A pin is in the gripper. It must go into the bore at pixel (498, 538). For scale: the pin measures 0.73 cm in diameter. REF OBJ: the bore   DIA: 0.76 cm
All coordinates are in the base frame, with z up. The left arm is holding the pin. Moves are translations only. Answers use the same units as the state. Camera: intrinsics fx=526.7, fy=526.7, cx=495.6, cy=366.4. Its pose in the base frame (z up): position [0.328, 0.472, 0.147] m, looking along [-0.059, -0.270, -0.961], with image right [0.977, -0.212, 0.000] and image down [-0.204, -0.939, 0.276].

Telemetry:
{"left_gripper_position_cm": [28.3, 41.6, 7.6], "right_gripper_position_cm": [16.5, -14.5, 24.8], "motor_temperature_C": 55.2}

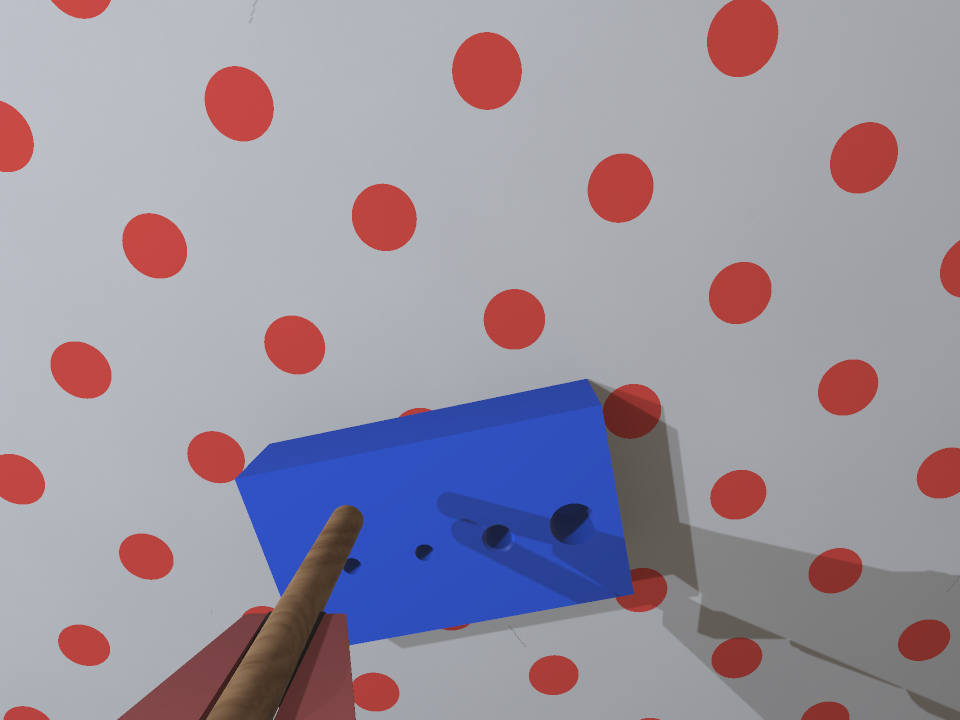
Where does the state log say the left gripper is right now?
[28.3, 41.6, 7.6]
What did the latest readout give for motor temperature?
55.2 C
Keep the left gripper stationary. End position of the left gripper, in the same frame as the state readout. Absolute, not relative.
[28.3, 41.6, 7.6]
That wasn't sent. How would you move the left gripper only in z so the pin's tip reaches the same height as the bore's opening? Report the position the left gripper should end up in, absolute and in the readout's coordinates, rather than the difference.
[28.3, 41.6, 5.6]
